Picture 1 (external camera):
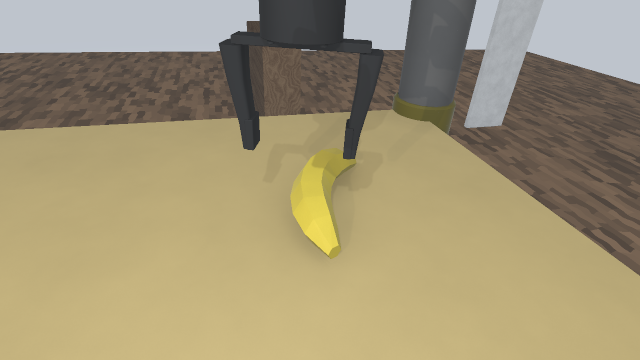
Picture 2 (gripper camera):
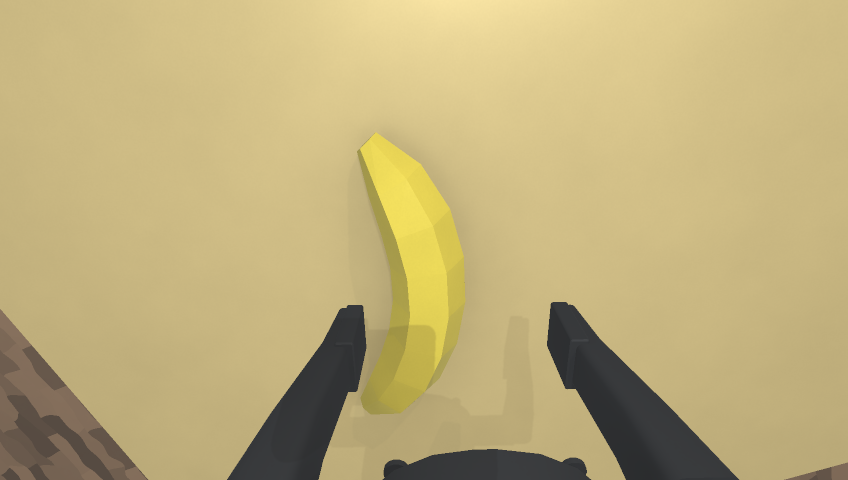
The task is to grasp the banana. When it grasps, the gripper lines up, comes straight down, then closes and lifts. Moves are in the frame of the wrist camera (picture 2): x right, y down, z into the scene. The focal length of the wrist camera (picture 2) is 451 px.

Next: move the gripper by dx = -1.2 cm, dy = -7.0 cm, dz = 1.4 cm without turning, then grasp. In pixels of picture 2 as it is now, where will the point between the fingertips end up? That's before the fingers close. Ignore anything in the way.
(424, 149)

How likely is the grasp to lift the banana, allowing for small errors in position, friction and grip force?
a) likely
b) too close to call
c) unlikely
c

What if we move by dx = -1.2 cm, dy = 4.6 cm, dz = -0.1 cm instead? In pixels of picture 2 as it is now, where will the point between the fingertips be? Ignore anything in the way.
(424, 447)

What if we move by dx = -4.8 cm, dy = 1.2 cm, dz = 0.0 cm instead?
(331, 356)
